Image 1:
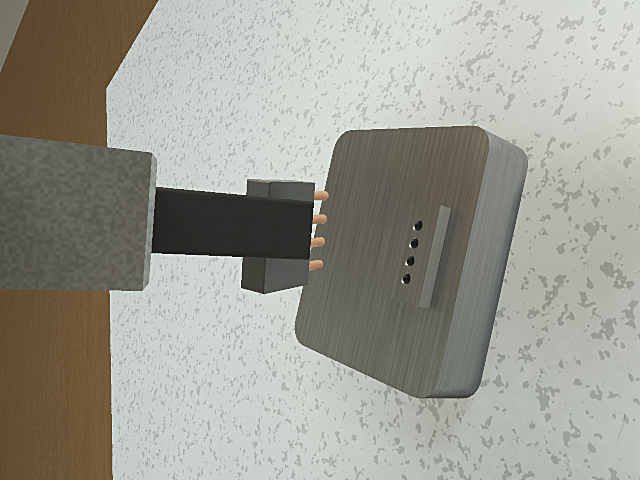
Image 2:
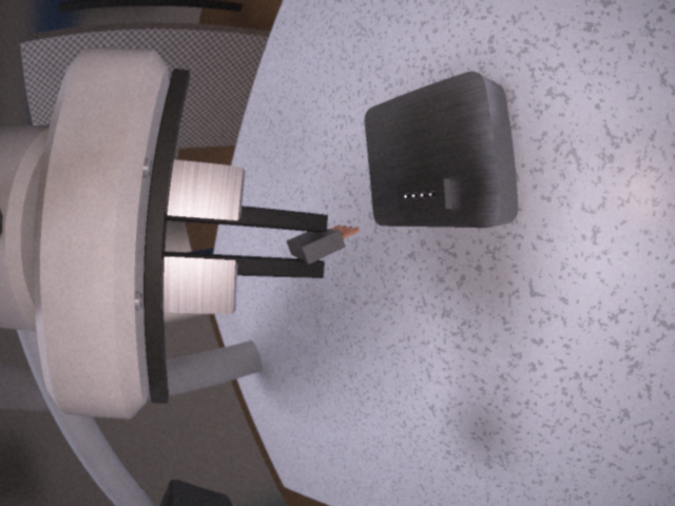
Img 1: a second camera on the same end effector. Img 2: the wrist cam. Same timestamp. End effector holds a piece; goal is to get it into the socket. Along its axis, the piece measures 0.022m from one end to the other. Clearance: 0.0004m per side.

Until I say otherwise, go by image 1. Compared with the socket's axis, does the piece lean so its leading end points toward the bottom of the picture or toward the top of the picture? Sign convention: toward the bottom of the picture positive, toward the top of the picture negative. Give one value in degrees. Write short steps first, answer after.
Leading end at [322, 230]
10 mm back along its center line: [293, 232]
If it were straight, that would be at [285, 221]
The difference has a component of 9.3 px toward the bottom of the picture
At about 4.81 px/mm, that's 9.3 / 4.81 = 1.9 mm
Its tail end leans asin(1.9 / 10) = 11° that way, so its leading end points toward the top of the picture
Answer: -11
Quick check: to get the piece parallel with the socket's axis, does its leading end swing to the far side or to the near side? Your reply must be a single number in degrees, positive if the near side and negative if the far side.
17
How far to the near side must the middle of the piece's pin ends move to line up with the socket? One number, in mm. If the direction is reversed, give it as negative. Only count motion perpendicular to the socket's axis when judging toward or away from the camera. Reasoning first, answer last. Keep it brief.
Image 1: leading end at [322, 230], socket at [411, 252]
Image 2: leading end at [348, 228], socket at [419, 195]
Let g be the gap along the axis, d the offset away from image 1's camera, and s the offset downward in image 1
s ≈ 0.0 mm
In image 1 it looks 20.1 mm out along the axis: 0.67 g + 0.74 d = 20.1
In image 2 it looks 10.3 mm across the axis (down is positive): -1.0 d - 0.02 s = 10.3
Solving: g = 41.4 mm, d = -10.3 mm
Answer: -10.3
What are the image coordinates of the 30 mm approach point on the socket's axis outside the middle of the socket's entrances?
[331, 232]
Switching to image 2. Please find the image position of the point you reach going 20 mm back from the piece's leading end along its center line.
[300, 249]
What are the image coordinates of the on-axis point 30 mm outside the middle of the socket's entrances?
[370, 198]
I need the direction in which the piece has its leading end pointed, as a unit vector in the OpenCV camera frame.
[0.86, -0.41, 0.31]
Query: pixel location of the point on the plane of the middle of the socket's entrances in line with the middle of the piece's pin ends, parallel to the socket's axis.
[420, 218]
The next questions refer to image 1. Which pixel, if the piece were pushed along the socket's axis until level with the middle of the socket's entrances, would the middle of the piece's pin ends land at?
[440, 259]
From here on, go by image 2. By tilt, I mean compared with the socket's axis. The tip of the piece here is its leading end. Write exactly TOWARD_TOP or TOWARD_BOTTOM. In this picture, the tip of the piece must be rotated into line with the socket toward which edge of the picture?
TOWARD_BOTTOM
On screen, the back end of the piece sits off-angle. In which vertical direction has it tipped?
Down
